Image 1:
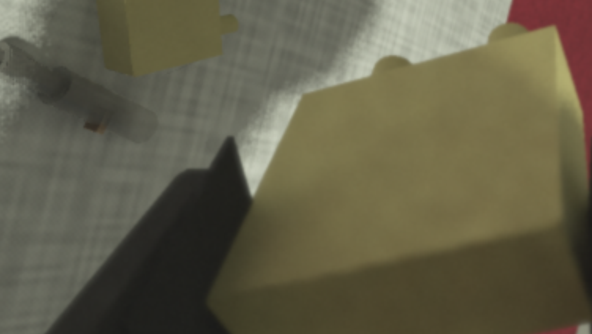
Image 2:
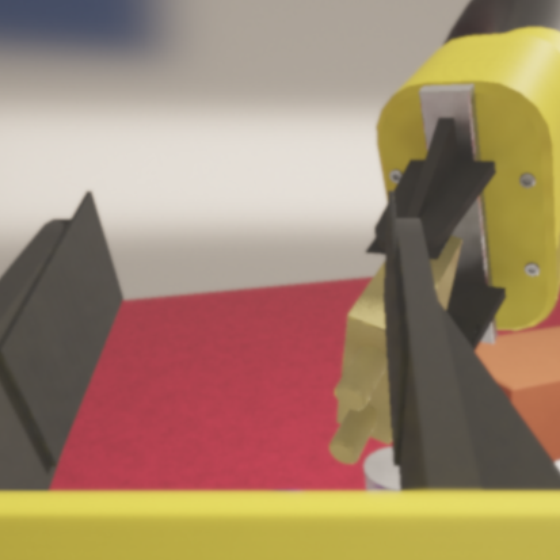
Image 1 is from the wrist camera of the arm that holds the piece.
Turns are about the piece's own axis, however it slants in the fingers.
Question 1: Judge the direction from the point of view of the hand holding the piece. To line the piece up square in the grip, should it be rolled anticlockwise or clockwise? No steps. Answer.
Clockwise

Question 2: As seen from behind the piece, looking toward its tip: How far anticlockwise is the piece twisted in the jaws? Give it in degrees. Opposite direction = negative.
+17

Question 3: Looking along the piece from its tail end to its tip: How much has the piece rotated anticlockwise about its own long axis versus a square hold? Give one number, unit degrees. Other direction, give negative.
+17
